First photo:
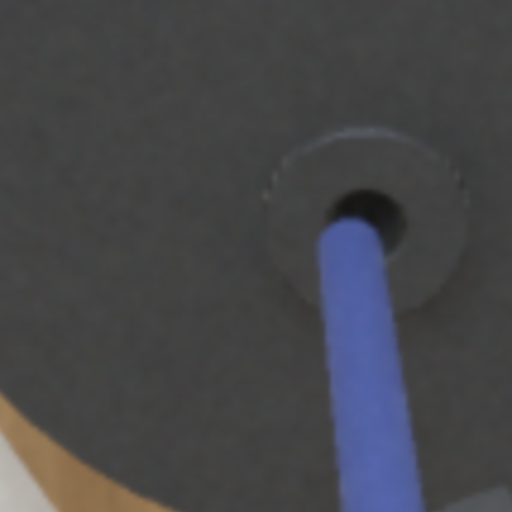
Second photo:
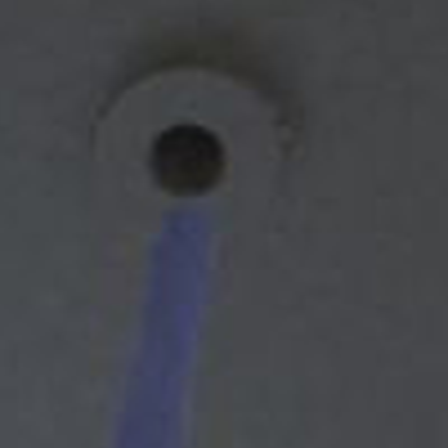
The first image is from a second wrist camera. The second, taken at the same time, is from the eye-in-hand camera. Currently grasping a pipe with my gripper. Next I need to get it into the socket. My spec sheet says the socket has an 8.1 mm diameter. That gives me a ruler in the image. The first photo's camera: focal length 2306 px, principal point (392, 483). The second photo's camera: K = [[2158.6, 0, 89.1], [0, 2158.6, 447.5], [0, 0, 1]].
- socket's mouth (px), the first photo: (366, 228)
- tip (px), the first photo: (349, 249)
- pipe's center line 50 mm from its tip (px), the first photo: (379, 483)
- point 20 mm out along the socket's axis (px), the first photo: (366, 308)
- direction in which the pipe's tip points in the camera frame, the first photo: [-0.06, -0.46, 0.89]
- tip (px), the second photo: (187, 232)
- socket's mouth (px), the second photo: (187, 159)
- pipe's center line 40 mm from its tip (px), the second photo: (153, 415)
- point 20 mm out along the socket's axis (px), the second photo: (184, 235)
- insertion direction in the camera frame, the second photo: [0.05, -0.49, 0.87]
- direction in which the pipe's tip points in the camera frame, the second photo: [0.11, -0.49, 0.86]
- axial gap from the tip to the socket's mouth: 12.1 mm
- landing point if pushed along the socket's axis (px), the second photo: (188, 187)
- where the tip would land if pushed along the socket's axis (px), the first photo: (350, 203)
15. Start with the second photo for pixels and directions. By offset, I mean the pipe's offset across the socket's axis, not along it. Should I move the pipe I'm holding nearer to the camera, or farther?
I should move it nearer.
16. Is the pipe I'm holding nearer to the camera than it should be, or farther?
It's farther than it should be.
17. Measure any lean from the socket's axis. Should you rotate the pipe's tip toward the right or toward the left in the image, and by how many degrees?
Toward the left, 4°
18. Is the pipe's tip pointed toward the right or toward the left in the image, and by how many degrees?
Toward the right, 4°
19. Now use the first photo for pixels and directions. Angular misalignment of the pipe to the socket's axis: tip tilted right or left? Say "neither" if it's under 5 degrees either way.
neither
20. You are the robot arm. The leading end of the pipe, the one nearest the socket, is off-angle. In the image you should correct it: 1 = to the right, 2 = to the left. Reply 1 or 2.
1
